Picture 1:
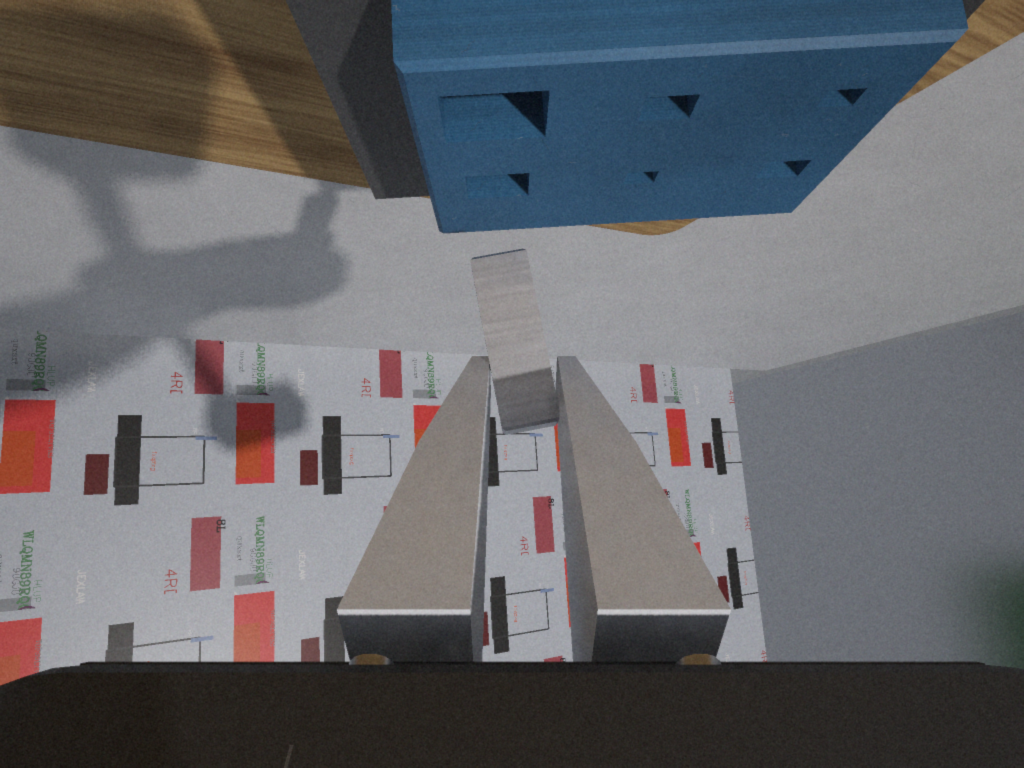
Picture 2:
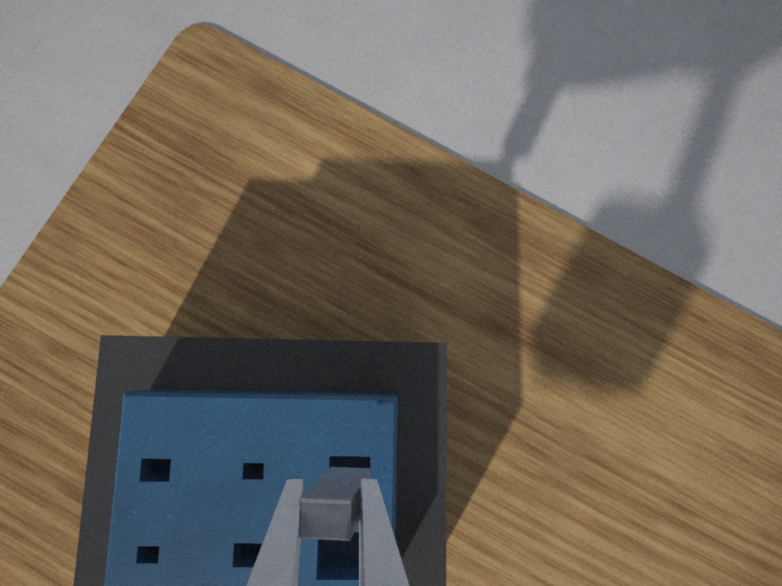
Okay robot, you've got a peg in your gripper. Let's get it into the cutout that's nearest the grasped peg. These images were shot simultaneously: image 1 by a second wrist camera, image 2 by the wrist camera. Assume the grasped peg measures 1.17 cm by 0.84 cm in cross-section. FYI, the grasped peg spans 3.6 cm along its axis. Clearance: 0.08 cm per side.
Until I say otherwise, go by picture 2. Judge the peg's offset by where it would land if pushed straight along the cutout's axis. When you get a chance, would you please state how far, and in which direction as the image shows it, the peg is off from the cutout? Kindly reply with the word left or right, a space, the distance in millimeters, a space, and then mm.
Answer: right 0.9 mm
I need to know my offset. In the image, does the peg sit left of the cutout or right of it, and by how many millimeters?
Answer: Right of it, 0.9 mm
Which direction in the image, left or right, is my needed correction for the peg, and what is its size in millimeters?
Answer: Left, 0.9 mm
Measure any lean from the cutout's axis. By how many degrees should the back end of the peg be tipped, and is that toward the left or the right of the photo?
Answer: 7°, toward the right.
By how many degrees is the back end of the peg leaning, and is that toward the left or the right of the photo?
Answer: 7°, toward the left.
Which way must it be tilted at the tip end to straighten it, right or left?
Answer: left
